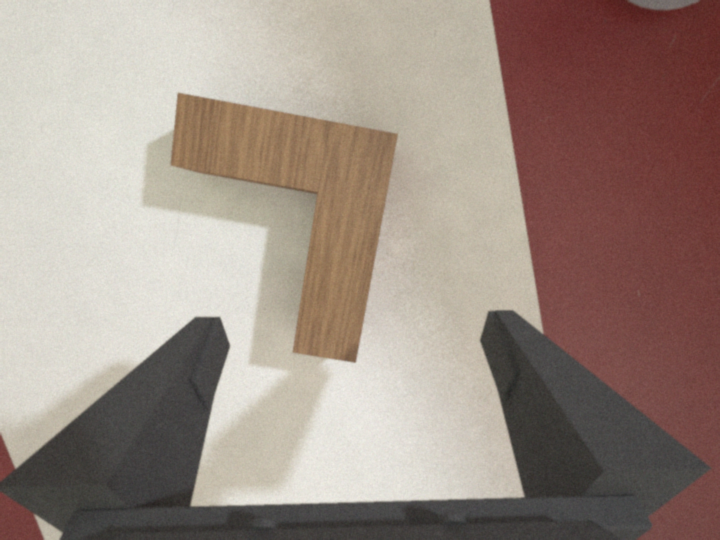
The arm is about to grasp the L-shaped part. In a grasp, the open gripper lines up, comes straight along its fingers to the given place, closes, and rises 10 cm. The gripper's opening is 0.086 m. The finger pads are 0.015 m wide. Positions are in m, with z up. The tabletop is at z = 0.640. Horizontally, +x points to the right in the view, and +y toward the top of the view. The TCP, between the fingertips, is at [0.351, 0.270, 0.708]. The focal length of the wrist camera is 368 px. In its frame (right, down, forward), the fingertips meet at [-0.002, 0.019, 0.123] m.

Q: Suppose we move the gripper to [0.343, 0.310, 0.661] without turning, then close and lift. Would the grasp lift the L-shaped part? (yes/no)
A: yes

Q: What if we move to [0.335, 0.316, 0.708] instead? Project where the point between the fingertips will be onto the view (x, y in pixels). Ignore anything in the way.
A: [304, 188]

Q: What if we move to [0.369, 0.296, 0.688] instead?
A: [403, 245]

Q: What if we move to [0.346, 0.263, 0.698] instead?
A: [341, 337]
